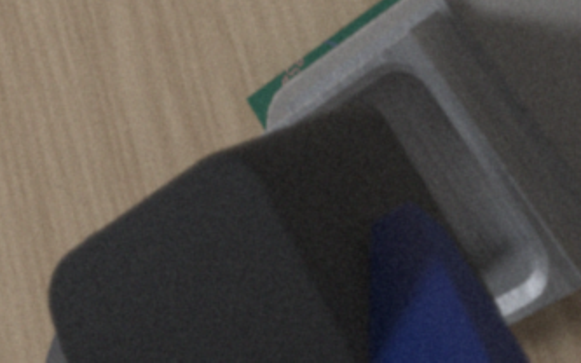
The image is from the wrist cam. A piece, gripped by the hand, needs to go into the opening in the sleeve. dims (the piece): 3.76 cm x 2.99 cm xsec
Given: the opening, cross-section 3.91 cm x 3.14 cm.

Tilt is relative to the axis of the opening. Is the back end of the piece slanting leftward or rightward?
It slants rightward.
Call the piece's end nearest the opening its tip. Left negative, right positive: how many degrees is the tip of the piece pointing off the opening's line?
-2°
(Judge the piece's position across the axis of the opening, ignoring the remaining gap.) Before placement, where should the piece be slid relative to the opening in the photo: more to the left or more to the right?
It should be slid more to the right.
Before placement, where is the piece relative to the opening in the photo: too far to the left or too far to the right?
It's too far to the left.
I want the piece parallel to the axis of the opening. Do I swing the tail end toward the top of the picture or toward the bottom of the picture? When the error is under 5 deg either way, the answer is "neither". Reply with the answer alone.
down
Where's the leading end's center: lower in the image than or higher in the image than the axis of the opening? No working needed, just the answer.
higher
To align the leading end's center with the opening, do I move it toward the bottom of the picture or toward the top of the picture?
down
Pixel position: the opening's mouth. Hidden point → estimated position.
(402, 207)
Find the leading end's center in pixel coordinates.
(358, 257)
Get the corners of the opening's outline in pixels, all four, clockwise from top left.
(275, 150), (404, 60), (551, 274), (400, 355)
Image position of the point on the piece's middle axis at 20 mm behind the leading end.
(307, 305)
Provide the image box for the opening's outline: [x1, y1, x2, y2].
[275, 60, 551, 355]
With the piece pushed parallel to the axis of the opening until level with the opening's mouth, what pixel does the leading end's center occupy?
(398, 201)
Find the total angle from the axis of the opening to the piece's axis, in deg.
10
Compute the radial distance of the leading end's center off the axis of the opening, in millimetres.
1.2
